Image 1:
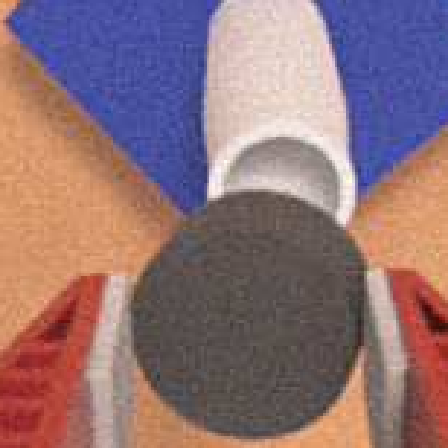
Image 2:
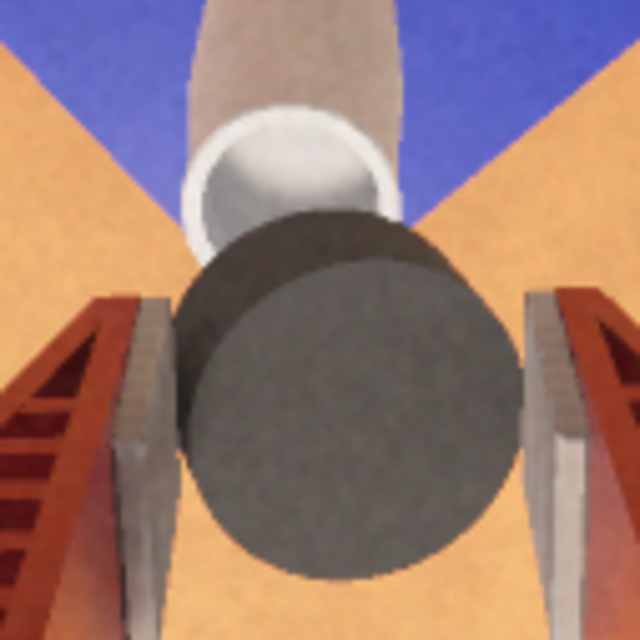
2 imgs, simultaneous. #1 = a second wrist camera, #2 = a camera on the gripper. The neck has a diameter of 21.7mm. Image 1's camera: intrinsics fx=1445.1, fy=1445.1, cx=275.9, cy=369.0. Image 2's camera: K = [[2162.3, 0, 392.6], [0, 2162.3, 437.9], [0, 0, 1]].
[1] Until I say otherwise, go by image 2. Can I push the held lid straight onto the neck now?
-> No. Swing the held lid's back end 14° left, pivoting on its leading end. Shift the held lid 3.2 mm left. Then slide it straight on.
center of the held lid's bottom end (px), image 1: [265, 293]
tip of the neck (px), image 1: [281, 194]
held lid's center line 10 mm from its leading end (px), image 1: [246, 325]
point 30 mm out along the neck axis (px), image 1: [288, 268]
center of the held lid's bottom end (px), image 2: [321, 363]
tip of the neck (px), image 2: [290, 209]
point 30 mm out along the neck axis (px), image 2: [285, 324]
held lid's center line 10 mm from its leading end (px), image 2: [351, 410]
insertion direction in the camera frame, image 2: [-0.03, -0.43, 0.90]
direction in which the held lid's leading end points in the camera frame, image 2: [-0.27, -0.40, 0.88]
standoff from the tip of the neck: 38.5 mm
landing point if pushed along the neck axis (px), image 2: [323, 209]
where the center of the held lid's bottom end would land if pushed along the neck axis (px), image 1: [260, 194]
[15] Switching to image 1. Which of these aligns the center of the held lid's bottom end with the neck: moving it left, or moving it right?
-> right
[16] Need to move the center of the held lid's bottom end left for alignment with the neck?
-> no
